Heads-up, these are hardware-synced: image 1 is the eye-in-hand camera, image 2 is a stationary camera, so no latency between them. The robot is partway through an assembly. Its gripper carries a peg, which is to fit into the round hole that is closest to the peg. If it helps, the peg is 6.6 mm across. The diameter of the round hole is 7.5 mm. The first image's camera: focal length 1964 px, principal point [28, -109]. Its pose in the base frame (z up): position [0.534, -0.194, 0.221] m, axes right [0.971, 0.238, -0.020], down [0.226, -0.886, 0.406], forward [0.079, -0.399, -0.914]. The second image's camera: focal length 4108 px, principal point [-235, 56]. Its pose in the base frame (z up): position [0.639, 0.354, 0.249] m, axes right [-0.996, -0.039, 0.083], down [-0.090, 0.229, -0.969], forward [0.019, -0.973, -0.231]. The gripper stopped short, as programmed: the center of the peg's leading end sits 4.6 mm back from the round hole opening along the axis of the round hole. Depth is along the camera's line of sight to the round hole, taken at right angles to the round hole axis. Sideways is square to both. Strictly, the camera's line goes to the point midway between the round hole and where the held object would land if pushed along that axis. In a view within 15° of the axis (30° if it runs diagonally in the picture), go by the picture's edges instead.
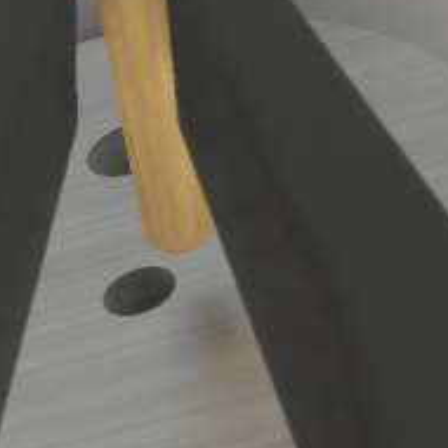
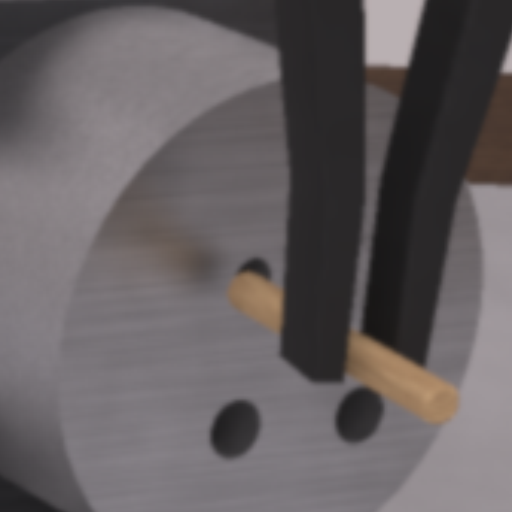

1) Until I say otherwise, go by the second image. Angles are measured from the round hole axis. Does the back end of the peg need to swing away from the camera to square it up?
Yes
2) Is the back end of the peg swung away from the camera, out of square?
No
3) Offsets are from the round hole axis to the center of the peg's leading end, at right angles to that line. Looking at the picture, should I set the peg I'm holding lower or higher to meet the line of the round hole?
higher
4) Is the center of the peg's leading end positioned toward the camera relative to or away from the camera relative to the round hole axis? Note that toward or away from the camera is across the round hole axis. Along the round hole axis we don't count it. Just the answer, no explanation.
Toward
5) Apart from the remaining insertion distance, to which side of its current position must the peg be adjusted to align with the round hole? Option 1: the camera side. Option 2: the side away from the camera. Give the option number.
2
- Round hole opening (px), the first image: [139, 290]
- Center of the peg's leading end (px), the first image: [180, 238]
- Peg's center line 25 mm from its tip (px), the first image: [136, 10]
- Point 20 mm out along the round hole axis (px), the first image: [73, 120]
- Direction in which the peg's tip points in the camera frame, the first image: [0.19, 0.89, 0.41]
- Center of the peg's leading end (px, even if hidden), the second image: [242, 289]
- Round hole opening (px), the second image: [252, 279]
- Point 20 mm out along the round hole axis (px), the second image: [327, 314]
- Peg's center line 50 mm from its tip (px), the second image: [402, 381]
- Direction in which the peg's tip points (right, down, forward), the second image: [-0.38, -0.23, 0.89]
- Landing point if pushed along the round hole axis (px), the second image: [226, 281]
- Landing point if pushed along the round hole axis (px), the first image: [194, 276]
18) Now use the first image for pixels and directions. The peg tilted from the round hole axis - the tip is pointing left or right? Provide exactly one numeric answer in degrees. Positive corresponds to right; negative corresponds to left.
-8
